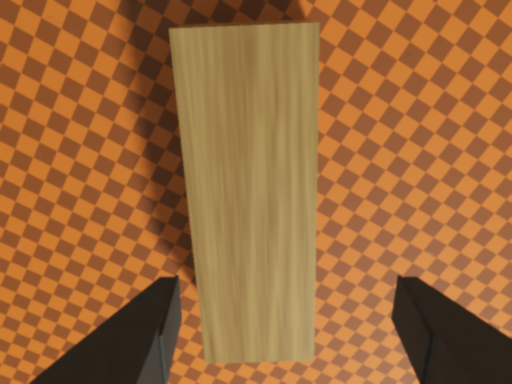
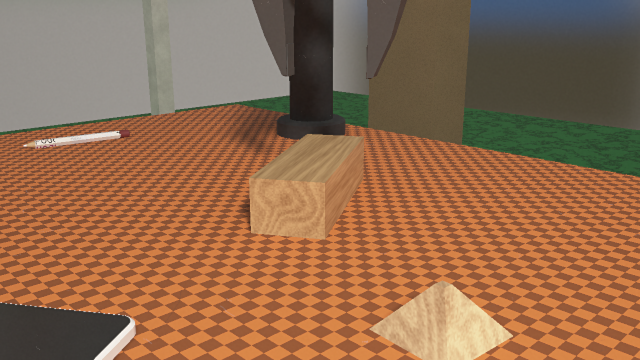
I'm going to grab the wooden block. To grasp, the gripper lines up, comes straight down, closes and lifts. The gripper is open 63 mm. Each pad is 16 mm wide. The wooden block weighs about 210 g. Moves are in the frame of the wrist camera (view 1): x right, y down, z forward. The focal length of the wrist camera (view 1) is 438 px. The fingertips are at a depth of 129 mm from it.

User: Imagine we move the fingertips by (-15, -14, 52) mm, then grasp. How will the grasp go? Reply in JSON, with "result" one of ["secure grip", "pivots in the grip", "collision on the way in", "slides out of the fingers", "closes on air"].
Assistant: {"result": "closes on air"}

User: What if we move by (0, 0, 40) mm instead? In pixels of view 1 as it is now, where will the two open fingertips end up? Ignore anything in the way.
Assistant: (198, 272) and (361, 272)
